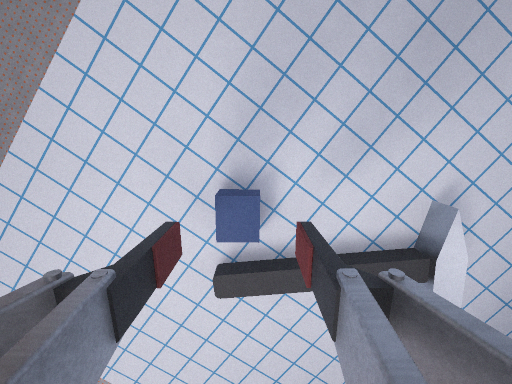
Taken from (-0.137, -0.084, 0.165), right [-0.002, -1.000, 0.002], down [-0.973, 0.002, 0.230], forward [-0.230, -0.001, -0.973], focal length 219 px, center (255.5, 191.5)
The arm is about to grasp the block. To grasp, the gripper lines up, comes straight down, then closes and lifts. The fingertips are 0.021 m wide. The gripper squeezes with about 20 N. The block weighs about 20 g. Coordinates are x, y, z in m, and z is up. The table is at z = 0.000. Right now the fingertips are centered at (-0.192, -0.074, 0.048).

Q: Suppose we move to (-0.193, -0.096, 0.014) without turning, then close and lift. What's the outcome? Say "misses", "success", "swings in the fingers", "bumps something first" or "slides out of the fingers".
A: bumps something first

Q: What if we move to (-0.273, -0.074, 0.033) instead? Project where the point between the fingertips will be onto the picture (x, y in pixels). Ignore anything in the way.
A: (242, 331)

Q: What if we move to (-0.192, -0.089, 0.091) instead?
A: (271, 286)
